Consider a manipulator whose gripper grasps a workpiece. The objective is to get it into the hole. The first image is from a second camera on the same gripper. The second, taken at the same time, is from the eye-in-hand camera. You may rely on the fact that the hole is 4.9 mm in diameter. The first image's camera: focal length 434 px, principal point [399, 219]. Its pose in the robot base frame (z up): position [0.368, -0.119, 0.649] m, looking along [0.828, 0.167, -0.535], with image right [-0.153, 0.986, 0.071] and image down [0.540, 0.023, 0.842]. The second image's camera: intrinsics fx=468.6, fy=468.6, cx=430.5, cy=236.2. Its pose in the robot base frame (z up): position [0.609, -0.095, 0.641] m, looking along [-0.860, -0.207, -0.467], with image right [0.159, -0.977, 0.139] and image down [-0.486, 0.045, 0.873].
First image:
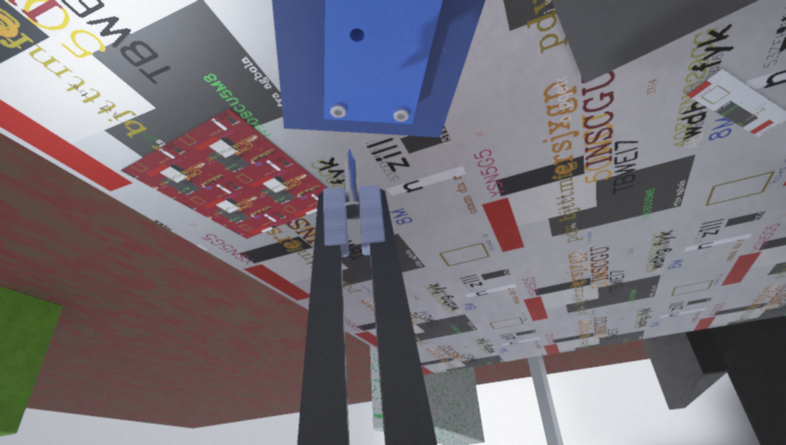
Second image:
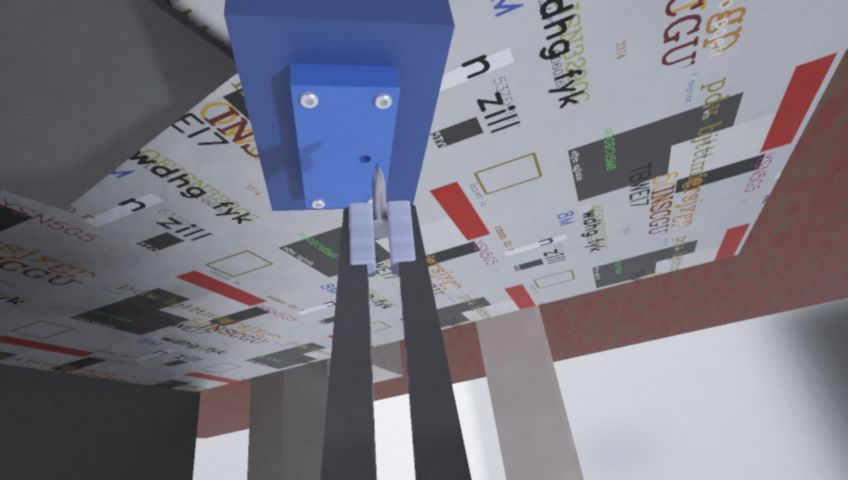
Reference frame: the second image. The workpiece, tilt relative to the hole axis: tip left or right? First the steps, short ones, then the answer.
Tip at [377, 163]
20 mm back along its center line: [380, 213]
If it were straight, that would be at [382, 214]
The difference has a component of 2.4 px left
At about 3.24 px/mm, that's 2.4 / 3.24 = 0.7 mm
Its rear end leans asin(0.7 / 20) = 2° that way, so its tip points right
Answer: Right
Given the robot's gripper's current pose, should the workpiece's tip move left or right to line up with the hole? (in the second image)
Left
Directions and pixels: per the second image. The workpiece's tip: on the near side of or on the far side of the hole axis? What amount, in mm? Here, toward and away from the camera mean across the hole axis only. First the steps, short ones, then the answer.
The second image: tip at [377, 163], hole at [364, 159]
The first image: tip at [349, 149], hole at [357, 35]
Let g be the gap along the axis, d the offset away from the second image's camera, and s the offset to the right in the second image
s ≈ 4.2 mm
In the second image it looks 1.7 mm out along the axis: 0.79 g + 0.62 d - 0.01 s = 1.7
In the first image it looks 37.3 mm out along the axis: 0.57 g - 0.82 d + 0.01 s = 37.3
Solving: g = 24.5 mm, d = -28.4 mm
Answer: 28.4 mm to the near side
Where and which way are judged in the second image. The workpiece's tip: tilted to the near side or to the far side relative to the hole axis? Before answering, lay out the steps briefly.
If it were straight, the workpiece would be seen about 53° from end-on
It's seen about 50° from end-on
Its rear end leans 53 - 50 = 3° to the near side, so its tip points to the far side
Answer: Far side
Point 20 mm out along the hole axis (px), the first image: [358, 75]
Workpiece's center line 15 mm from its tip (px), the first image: [351, 184]
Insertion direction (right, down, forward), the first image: [-0.07, -0.84, 0.54]
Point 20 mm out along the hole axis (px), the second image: [368, 200]
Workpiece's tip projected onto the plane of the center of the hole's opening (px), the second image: [371, 108]
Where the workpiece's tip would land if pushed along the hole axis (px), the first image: [348, 101]
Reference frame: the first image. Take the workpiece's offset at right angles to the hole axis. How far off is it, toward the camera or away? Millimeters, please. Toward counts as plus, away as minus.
-28.6 mm
